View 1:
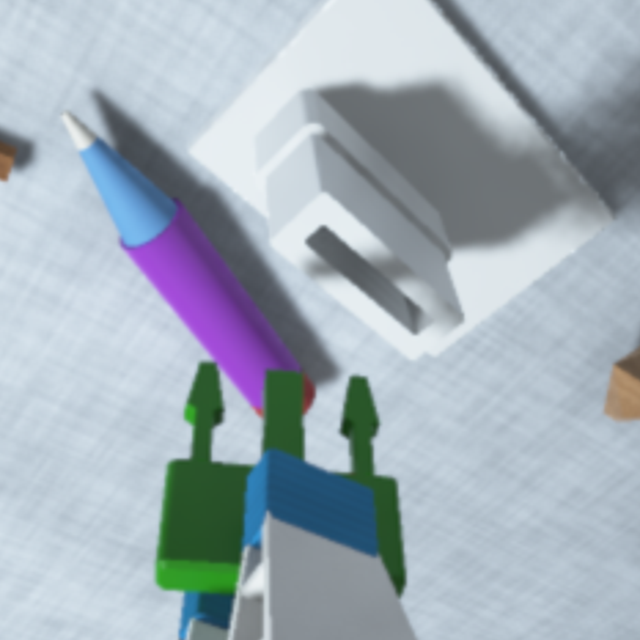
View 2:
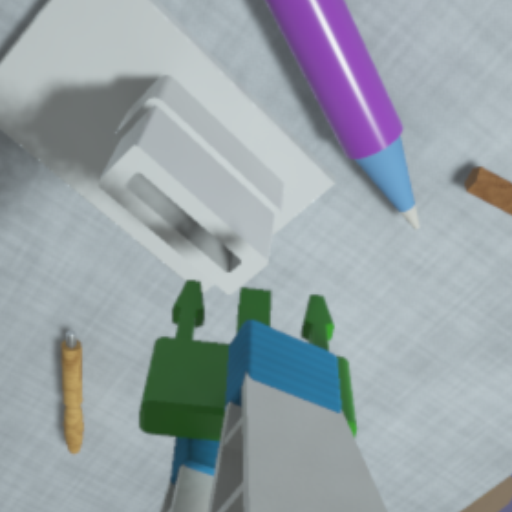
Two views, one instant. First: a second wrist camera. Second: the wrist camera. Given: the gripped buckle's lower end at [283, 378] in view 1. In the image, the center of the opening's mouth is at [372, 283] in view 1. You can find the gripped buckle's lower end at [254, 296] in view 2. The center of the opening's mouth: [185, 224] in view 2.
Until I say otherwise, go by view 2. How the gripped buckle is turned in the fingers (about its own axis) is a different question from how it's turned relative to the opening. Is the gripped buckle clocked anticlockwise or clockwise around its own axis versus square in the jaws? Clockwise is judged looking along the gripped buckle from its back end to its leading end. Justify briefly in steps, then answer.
Across its leading end, its midline runs from [185, 288] to [323, 304]
Square in the fingers, that would run from [192, 266] to [314, 325]
So it's rolled about 22° anticlockwise
Answer: anticlockwise
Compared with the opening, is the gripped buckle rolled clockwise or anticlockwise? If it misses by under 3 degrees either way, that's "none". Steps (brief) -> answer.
Across its leading end, its midline runs from [185, 288] to [323, 304]
Matched to the opening, that would run from [203, 252] to [302, 337]
So it's rolled about 37° anticlockwise
Answer: anticlockwise
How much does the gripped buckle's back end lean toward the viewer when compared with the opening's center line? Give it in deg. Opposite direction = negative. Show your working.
If it were straight, the gripped buckle would be seen about 35° from end-on
It's seen about 31° from end-on
Its back end leans 35 - 31 = 4° toward the viewer, so its leading end points away from the viewer
Answer: 4
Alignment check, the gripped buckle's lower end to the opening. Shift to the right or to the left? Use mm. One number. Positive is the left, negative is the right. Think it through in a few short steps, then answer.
Leading end at [254, 296], opening at [185, 224]
Gap along the axis ≈ 30.8 mm
Pushed straight in, it lands at [265, 229]
Its miss has a component of 79.1 px to the right
Scale that way ≈ 3.85 px/mm
Offset = 79.1 / 3.85 = 20.5 mm
Answer: 20.5
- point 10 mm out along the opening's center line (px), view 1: [378, 310]
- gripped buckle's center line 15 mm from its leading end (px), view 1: [282, 436]
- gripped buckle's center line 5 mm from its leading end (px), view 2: [254, 308]
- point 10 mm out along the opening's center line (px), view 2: [178, 244]
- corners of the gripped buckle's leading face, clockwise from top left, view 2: [185, 279], [324, 295], [321, 314], [184, 298]
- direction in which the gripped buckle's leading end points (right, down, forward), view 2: [-0.01, -0.56, 0.83]
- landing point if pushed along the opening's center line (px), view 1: [274, 285]
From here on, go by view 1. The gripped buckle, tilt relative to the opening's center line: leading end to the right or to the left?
right
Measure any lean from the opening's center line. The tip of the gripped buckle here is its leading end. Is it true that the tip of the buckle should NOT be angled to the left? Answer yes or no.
no
